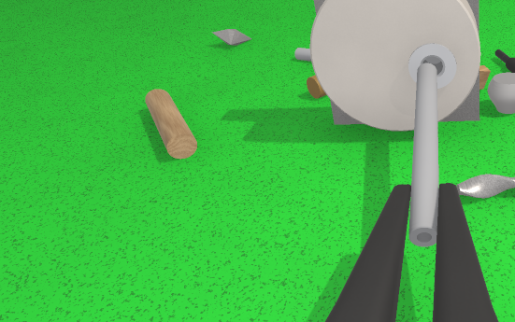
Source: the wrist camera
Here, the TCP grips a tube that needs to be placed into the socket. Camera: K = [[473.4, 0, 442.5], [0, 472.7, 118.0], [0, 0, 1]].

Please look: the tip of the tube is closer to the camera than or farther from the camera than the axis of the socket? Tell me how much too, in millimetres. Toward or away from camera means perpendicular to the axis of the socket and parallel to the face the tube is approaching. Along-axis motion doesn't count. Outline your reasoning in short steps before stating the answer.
Tip at (427, 71), socket at (432, 67)
Gap along the axis ≈ 2.3 mm
Pushed straight in, it lands at (427, 70)
Its miss has a component of 3.7 px farther from the camera
Scale that way ≈ 1.66 px/mm
Offset = 3.7 / 1.66 = 2.2 mm
Final answer: farther, 2.2 mm
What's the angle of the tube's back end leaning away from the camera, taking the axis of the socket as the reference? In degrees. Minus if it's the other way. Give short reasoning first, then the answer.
Tip at (427, 71)
50 mm back along its center line: (426, 124)
If it were straight, that would be at (421, 110)
The difference has a component of 13.6 px farther from the camera
At about 1.89 px/mm, that's 13.6 / 1.89 = 7.2 mm
Its back end leans asin(7.2 / 50) = 8° that way, so its tip points closer to the camera
Final answer: 8
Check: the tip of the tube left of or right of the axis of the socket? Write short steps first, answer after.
Tip at (427, 71), socket at (432, 67)
Gap along the axis ≈ 2.3 mm
Pushed straight in, it lands at (427, 70)
Its miss has a component of 4.8 px left
Scale that way ≈ 1.78 px/mm
Offset = 4.8 / 1.78 = 2.7 mm
Final answer: left
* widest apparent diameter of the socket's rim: 21 px
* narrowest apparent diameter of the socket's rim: 19 px
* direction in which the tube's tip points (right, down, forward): [-0.02, -0.58, 0.81]
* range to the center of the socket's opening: 26.8 cm
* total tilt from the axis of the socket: 9°
